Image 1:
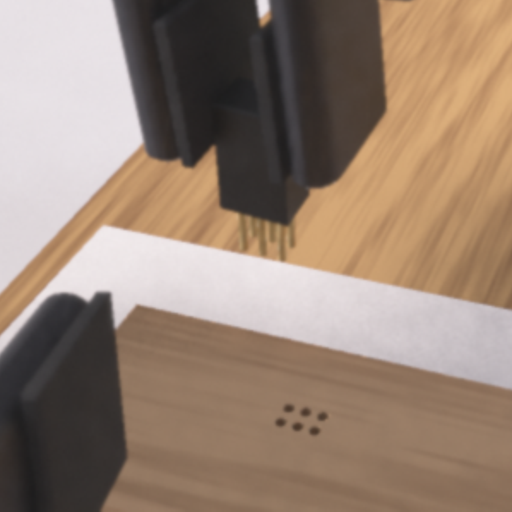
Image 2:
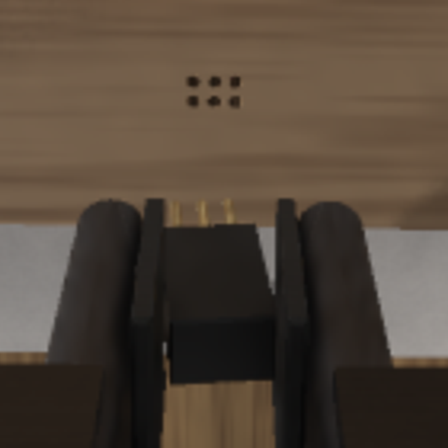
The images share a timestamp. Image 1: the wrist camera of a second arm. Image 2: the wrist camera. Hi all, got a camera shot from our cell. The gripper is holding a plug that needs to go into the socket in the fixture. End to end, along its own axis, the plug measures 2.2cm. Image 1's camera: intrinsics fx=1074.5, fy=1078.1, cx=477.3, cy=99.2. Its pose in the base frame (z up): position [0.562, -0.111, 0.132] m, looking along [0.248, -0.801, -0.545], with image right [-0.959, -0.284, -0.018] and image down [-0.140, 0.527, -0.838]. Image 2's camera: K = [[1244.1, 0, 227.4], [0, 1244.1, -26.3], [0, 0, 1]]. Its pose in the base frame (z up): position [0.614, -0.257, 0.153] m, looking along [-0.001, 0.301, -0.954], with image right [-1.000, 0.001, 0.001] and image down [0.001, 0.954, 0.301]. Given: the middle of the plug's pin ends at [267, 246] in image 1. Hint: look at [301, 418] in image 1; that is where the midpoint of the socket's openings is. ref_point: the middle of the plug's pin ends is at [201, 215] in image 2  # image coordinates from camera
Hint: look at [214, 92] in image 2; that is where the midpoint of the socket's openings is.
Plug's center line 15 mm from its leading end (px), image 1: [262, 148]
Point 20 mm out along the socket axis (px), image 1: [284, 311]
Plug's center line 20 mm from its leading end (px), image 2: [221, 337]
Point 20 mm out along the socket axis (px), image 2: [212, 167]
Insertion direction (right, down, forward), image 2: [0.00, -0.30, 0.95]
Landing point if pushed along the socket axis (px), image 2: [206, 92]
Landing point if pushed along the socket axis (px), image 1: [295, 417]

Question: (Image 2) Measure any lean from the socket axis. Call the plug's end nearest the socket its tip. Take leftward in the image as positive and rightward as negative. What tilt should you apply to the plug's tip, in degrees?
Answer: -6°

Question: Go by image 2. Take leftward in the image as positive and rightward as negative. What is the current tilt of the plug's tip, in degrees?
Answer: 6°

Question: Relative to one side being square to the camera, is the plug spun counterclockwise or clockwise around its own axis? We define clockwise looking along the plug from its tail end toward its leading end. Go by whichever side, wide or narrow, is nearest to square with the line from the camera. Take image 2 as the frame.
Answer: Clockwise

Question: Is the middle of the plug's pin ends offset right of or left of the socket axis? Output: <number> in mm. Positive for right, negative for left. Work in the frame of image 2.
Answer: -1

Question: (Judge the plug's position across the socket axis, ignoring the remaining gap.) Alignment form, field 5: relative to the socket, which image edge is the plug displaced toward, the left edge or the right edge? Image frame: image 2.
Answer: Left edge
